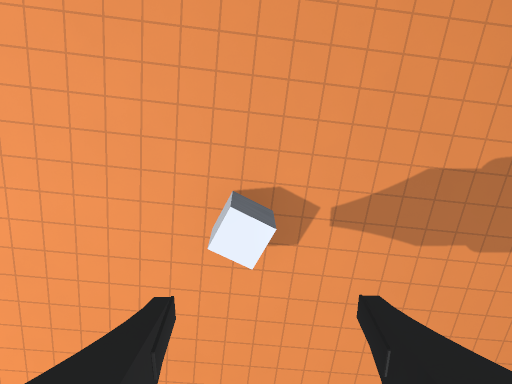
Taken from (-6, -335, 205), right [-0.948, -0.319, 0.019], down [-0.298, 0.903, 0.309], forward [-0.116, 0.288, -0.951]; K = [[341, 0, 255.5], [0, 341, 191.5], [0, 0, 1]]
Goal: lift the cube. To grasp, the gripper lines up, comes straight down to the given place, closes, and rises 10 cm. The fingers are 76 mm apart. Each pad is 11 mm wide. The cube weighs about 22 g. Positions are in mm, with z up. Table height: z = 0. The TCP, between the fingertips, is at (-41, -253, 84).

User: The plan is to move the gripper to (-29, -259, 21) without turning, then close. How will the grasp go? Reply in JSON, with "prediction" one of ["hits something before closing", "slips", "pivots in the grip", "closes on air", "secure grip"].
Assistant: {"prediction": "secure grip"}

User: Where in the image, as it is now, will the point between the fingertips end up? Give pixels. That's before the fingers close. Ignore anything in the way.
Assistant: (246, 224)
